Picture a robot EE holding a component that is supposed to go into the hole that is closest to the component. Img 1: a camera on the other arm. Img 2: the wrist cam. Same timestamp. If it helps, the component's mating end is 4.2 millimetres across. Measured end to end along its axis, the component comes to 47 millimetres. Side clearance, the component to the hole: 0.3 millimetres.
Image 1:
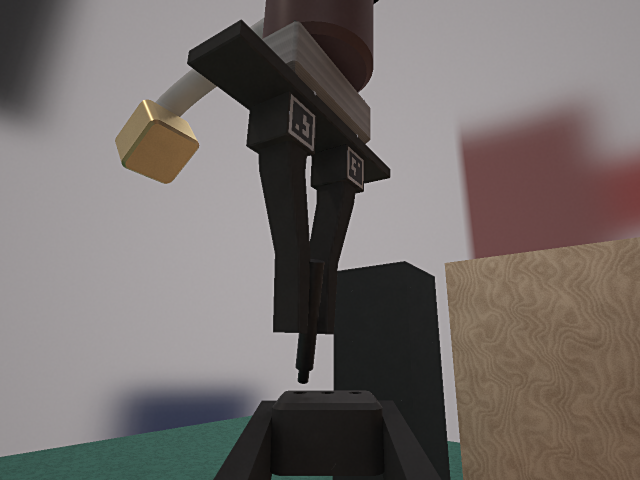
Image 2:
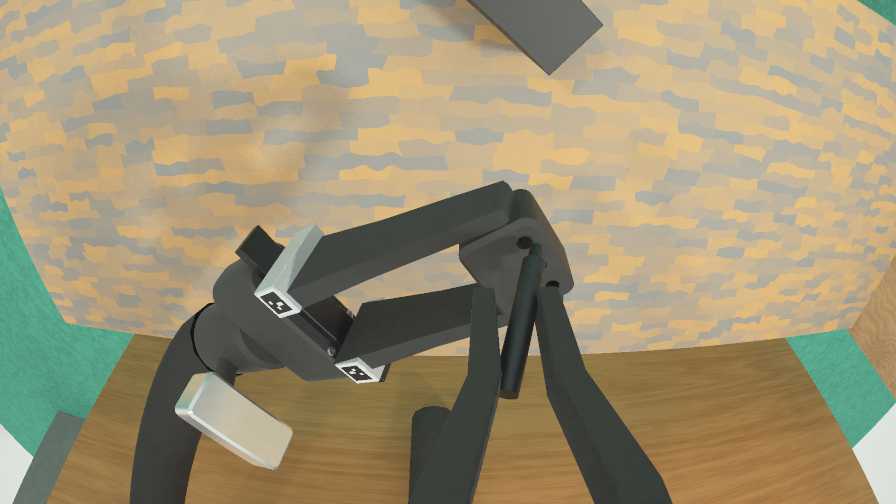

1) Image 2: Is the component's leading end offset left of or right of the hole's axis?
Right

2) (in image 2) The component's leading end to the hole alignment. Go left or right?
Left

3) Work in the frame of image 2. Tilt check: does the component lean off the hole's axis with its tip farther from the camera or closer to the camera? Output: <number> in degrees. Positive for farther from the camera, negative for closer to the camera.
-13

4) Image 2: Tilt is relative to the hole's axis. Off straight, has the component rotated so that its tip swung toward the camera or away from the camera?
Toward the camera
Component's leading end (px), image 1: (302, 381)
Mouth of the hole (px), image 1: (299, 392)
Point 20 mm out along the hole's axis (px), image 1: (300, 337)
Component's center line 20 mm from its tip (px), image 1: (308, 331)
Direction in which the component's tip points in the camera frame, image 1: [-0.10, 0.99, 0.12]
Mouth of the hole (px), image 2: (524, 243)
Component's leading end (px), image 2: (537, 247)
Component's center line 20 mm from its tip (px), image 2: (525, 302)
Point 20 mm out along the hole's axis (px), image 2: (531, 285)
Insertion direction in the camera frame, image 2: [0.04, -0.59, 0.80]
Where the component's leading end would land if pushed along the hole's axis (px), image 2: (535, 240)
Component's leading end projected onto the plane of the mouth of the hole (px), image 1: (302, 391)
